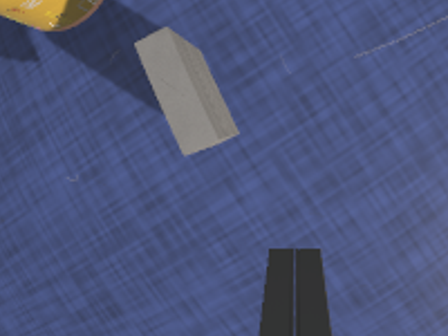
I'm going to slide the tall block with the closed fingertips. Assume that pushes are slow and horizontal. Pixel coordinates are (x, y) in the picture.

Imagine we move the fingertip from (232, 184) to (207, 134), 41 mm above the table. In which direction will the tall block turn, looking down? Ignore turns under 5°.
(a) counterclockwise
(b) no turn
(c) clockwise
b
